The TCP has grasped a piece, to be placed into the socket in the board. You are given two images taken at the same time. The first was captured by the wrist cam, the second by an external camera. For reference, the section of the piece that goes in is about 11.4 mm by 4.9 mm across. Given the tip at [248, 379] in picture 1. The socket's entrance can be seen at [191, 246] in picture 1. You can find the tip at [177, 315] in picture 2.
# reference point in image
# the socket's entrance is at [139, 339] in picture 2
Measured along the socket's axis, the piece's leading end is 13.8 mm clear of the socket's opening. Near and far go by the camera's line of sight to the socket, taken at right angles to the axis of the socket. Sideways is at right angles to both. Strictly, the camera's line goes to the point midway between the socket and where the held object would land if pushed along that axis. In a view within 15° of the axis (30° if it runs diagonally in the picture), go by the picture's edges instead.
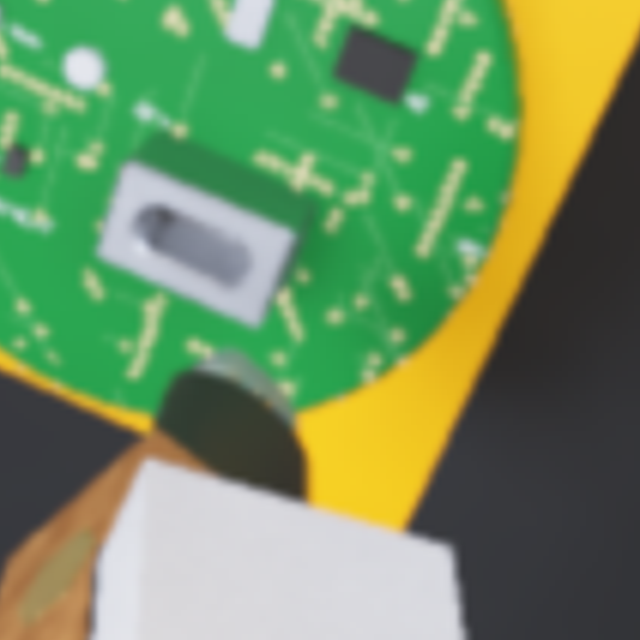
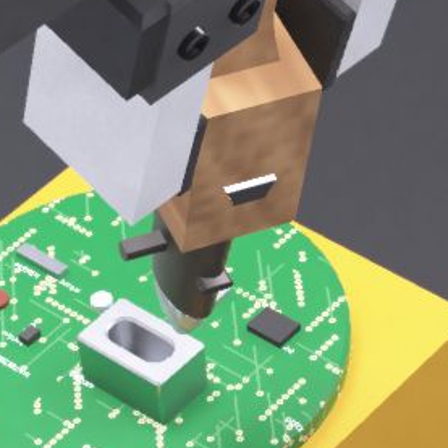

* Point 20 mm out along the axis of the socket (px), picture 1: [117, 338]
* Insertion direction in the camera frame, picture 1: [0.28, -0.52, 0.81]
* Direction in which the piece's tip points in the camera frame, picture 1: [0.07, -0.57, 0.82]
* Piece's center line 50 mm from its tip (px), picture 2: [213, 77]
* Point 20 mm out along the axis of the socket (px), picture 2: [126, 245]
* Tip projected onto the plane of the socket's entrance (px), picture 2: [185, 379]
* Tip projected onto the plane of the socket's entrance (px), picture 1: [291, 314]
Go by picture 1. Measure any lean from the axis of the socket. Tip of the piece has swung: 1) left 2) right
1
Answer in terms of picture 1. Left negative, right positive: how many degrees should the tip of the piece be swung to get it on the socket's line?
11°
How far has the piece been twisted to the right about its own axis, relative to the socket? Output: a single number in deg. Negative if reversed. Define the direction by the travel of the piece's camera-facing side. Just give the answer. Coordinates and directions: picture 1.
25
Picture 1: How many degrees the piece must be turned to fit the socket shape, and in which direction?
25° counterclockwise
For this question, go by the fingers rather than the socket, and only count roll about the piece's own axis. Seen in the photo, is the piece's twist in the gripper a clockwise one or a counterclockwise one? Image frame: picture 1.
It's a clockwise twist.
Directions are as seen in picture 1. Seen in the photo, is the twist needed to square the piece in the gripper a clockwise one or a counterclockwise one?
It's a counterclockwise twist.
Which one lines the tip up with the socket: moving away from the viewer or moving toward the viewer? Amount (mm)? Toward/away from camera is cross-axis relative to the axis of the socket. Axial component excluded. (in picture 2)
Away, 9.8 mm
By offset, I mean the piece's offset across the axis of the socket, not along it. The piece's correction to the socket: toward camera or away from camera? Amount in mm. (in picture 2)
Away from camera, 9.8 mm.
